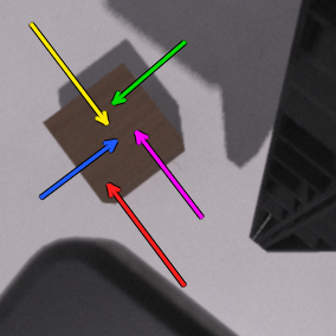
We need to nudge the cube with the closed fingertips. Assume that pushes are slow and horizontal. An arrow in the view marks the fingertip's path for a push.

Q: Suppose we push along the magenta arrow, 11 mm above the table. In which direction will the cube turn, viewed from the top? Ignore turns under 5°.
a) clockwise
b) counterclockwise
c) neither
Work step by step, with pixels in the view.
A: The push goes from (201, 216) to (137, 132).
In the view, it goes mostly up.
The center of mass is at (119, 137).
The push's line passes right of the center of mass.
Pushing up, right of the center of mass, turns it counterclockwise.
Answer: b
